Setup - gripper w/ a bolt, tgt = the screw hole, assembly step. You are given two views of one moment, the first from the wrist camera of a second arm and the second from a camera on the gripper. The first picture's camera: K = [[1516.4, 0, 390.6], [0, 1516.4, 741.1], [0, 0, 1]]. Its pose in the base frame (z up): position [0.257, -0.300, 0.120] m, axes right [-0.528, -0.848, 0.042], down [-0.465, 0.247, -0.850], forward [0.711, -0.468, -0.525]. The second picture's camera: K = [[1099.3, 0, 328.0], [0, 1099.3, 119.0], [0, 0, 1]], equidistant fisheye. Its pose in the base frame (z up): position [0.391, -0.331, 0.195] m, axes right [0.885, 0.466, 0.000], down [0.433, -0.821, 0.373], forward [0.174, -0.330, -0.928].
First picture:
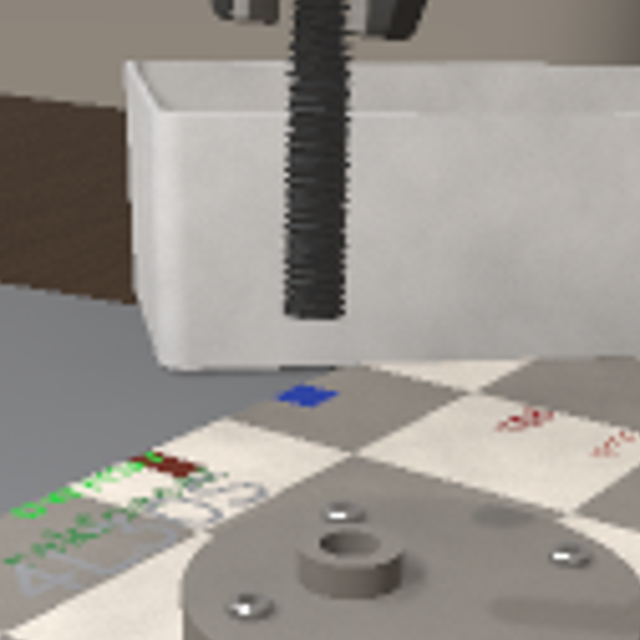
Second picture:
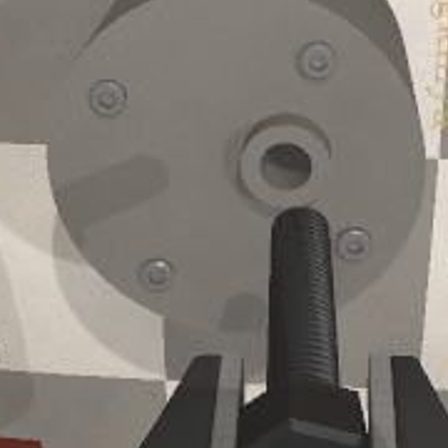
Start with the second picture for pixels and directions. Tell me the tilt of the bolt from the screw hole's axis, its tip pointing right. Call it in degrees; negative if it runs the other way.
-2
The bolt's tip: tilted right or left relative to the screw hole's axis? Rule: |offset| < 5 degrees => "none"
none
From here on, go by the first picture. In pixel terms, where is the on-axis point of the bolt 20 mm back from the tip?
(317, 140)
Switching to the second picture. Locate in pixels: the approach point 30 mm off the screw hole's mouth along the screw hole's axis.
(278, 258)
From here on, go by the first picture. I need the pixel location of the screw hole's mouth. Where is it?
(350, 543)
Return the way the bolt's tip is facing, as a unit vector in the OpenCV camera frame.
[-0.05, 0.88, 0.46]
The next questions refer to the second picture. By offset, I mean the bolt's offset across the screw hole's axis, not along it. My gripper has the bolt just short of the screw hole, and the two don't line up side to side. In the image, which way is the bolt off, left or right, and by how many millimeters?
Right, 2.7 mm
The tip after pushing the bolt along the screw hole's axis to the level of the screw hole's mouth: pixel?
(305, 136)
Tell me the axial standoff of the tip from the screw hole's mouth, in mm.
31.9
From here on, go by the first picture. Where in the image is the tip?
(313, 314)
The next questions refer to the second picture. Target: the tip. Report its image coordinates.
(300, 230)
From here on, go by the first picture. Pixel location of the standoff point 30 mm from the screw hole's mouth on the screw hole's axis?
(357, 324)
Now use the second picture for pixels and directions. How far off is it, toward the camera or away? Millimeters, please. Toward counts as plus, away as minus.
+5.5 mm
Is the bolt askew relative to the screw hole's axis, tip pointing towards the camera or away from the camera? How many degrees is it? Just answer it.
4 degrees towards
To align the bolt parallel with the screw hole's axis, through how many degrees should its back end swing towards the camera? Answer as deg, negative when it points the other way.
4
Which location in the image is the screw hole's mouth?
(285, 167)
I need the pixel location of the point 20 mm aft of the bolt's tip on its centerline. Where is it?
(302, 319)
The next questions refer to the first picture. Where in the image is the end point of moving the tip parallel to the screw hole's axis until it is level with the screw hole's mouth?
(310, 551)
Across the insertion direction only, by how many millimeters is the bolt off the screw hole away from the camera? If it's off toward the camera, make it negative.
-2.8 mm
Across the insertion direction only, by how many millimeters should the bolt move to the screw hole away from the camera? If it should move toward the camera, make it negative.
+2.8 mm
